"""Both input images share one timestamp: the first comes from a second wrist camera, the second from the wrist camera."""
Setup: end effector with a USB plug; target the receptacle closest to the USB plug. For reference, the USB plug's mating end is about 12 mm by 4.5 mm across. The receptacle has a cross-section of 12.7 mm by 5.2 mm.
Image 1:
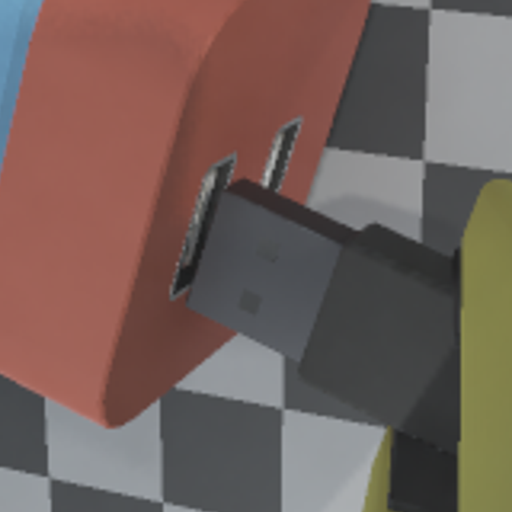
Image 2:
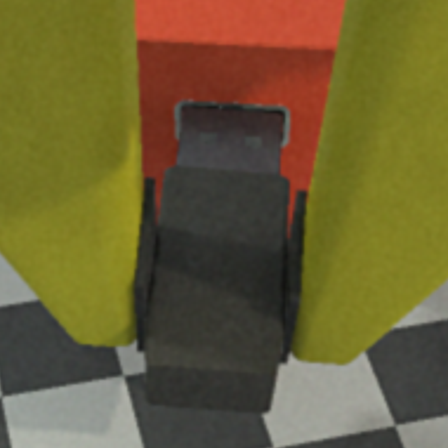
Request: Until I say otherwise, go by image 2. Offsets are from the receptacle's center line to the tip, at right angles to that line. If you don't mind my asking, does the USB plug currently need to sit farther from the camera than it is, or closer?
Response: farther
